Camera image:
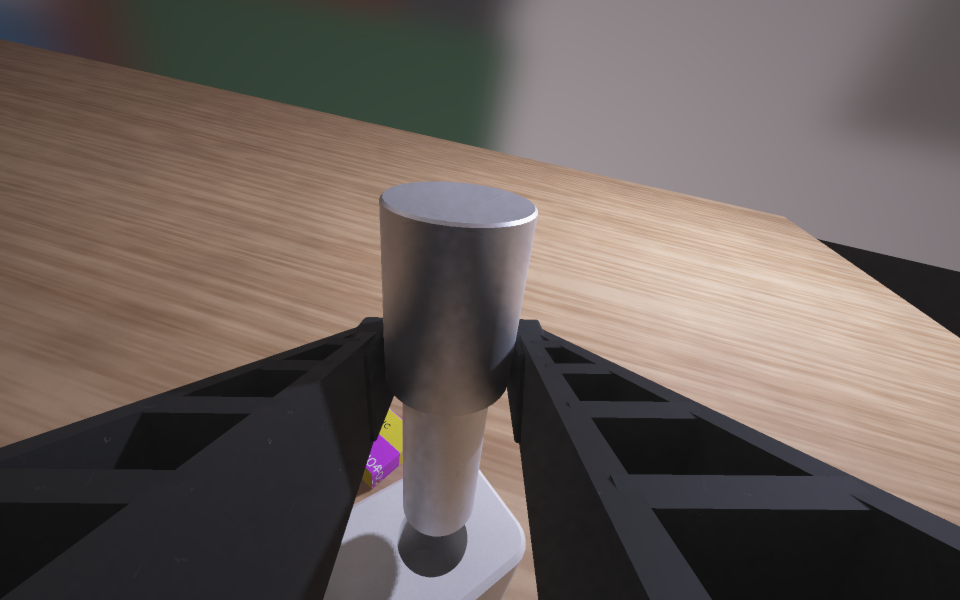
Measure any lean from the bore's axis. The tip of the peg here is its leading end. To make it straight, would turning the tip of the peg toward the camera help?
No

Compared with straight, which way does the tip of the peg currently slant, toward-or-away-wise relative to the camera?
Toward the camera

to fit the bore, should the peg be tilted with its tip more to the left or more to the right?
left

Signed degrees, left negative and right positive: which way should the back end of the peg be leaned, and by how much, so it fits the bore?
+4°

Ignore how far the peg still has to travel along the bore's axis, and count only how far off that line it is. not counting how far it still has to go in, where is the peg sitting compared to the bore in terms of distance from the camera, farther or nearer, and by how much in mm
farther, 2.0 mm

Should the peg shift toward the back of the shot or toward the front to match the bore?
Toward the front
